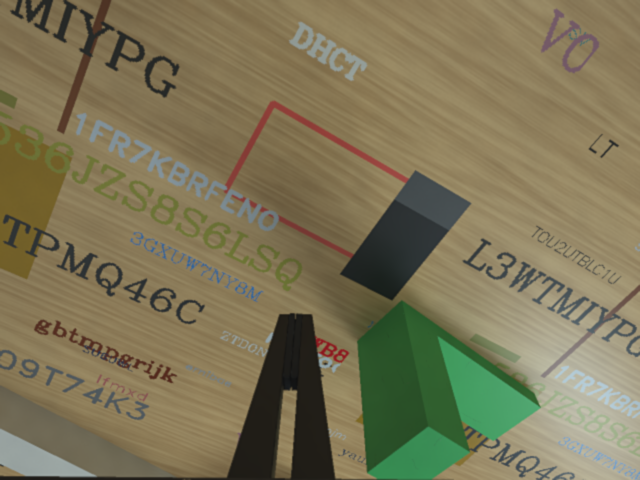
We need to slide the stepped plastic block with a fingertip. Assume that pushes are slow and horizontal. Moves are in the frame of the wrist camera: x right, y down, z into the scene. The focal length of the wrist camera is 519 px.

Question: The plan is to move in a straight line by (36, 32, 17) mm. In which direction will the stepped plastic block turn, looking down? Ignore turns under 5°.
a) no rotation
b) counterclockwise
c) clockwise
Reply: a
